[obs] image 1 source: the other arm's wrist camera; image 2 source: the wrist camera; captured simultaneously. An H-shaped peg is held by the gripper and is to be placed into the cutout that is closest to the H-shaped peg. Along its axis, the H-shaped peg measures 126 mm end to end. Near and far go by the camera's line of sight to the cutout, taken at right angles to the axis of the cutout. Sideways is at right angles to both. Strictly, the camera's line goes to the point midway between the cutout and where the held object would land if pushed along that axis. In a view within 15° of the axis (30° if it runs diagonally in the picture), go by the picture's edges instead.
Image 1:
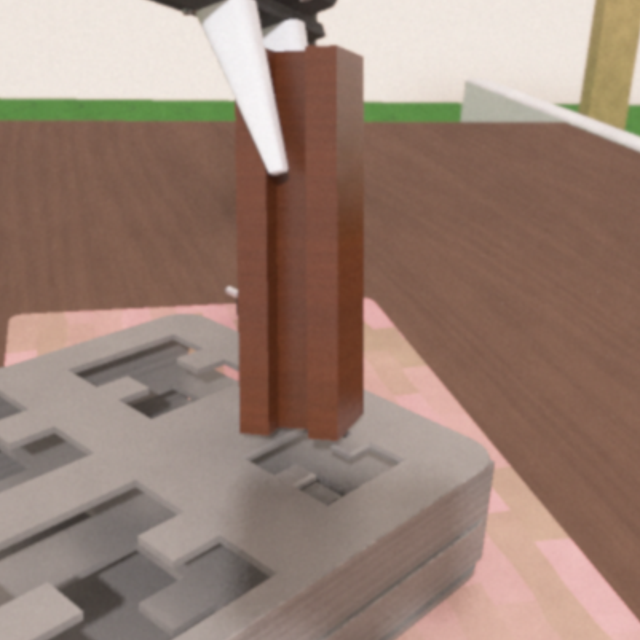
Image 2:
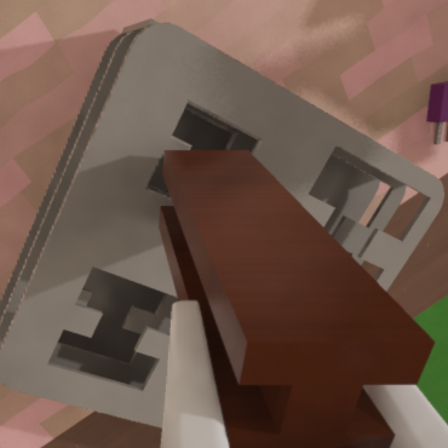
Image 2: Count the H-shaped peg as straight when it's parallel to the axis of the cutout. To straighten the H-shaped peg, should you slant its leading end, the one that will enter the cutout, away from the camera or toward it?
toward

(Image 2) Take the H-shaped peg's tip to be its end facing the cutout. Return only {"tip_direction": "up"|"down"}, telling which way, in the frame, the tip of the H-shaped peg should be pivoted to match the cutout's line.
{"tip_direction": "down"}

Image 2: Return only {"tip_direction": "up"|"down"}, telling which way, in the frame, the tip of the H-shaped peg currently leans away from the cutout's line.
{"tip_direction": "up"}

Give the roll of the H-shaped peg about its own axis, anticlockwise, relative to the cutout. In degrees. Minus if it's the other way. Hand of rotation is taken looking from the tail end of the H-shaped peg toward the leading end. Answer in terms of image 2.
26

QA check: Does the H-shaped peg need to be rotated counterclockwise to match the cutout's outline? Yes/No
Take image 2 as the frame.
No
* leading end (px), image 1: (303, 423)
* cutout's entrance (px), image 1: (323, 458)
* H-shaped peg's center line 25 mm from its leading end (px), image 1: (303, 352)
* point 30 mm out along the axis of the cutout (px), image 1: (328, 379)
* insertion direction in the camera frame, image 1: [-0.07, 0.94, 0.34]
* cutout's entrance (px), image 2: (204, 164)
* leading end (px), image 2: (201, 190)
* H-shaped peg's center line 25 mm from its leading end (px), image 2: (214, 213)
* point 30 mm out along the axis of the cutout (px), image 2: (236, 177)
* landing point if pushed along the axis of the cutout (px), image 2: (193, 186)
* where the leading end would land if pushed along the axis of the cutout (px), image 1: (302, 446)

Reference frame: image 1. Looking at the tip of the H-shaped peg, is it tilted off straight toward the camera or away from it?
Toward

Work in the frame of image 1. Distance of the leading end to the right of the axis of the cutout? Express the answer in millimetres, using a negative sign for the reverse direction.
-8

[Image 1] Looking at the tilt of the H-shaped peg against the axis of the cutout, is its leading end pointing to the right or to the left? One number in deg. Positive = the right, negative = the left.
4

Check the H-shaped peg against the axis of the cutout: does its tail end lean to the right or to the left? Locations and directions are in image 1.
left
